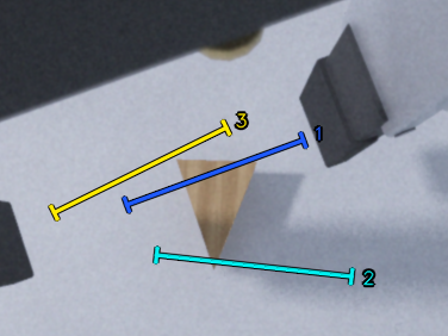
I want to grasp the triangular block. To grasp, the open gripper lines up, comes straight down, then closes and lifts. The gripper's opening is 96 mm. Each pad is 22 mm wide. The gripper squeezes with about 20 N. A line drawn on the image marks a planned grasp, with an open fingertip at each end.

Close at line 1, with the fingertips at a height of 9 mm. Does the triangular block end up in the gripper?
Yes
